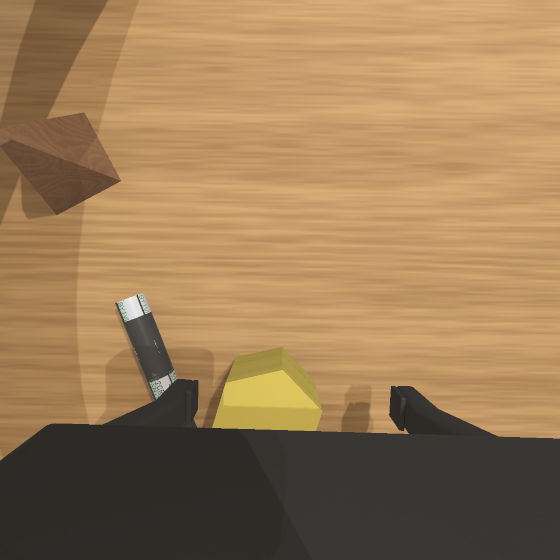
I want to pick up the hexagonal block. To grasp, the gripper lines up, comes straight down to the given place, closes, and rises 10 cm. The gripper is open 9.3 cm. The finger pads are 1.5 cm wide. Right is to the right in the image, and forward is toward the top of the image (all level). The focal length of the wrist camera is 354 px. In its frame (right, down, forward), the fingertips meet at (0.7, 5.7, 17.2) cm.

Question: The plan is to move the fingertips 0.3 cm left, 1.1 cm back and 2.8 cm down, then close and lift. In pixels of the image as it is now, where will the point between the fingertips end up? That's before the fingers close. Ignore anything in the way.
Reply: (287, 395)

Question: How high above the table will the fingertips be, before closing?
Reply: 1.1 cm

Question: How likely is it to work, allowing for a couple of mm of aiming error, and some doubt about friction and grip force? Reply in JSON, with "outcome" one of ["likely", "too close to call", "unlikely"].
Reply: {"outcome": "likely"}

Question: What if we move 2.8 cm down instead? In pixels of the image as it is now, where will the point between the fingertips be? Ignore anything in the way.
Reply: (291, 376)

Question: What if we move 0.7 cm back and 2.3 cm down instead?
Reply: (292, 393)

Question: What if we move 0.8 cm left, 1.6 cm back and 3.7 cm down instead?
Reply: (277, 398)

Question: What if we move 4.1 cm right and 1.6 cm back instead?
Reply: (377, 428)
